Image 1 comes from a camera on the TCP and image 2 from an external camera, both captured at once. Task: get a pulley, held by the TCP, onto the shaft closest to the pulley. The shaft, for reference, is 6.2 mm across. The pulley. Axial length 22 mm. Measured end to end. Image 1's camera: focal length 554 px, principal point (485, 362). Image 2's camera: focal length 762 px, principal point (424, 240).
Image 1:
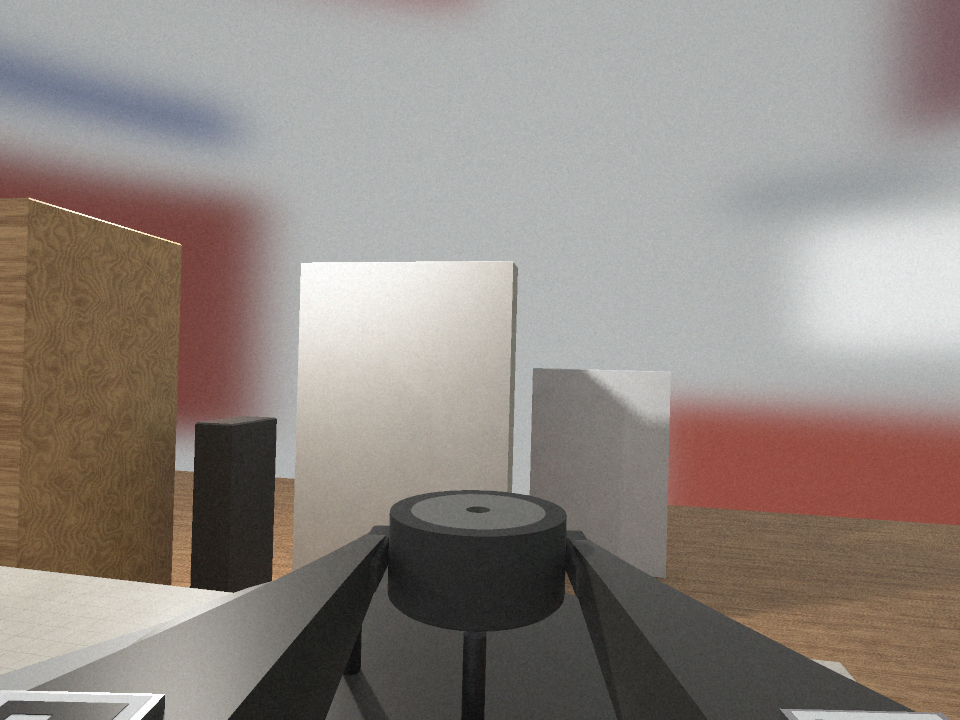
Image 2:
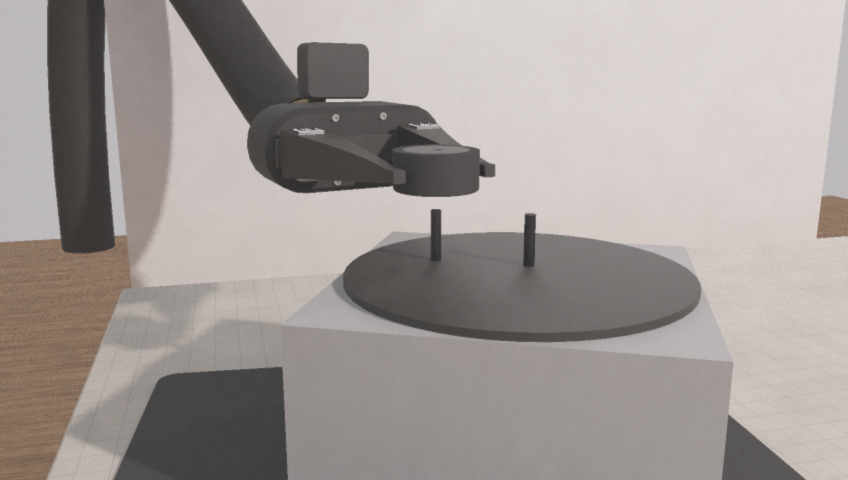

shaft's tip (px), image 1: (475, 633)
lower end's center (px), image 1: (476, 591)
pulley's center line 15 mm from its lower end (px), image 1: (477, 535)
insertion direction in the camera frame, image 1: [-0.03, 1.00, -0.01]
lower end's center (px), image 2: (436, 189)
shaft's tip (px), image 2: (435, 209)
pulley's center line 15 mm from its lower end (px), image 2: (436, 162)
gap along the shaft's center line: 11.3 mm
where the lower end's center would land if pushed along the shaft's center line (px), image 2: (435, 209)
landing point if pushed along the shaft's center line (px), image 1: (475, 633)

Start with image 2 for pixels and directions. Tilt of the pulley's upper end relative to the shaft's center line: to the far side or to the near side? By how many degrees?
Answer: 0 deg
